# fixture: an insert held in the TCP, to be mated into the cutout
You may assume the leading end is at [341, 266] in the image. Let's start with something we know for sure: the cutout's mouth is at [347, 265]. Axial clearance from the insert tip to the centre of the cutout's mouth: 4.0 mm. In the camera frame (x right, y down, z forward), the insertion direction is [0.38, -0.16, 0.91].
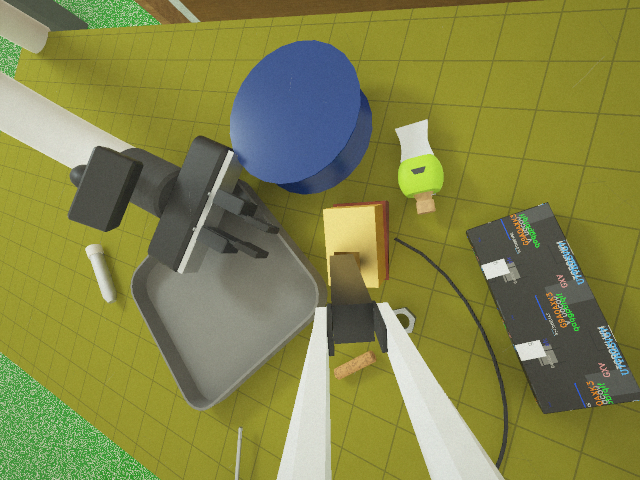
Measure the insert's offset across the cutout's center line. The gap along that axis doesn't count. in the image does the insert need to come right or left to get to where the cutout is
right
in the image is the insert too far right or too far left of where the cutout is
too far left
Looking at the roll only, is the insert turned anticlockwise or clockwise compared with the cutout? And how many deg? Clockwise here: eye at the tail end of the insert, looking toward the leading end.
0°
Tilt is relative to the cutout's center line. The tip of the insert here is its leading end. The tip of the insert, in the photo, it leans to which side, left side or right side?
left
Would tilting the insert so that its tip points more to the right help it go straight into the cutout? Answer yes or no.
yes
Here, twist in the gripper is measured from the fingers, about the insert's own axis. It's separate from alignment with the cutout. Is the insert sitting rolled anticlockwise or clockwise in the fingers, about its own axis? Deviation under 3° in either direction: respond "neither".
neither
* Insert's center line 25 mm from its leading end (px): [343, 274]
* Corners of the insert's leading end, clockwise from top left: [329, 255], [352, 253], [354, 276], [331, 278]
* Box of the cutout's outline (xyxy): [333, 252, 360, 278]
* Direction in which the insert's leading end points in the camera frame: [0.02, -0.16, 0.99]
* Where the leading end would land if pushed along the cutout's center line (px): [343, 264]
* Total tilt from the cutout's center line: 21°
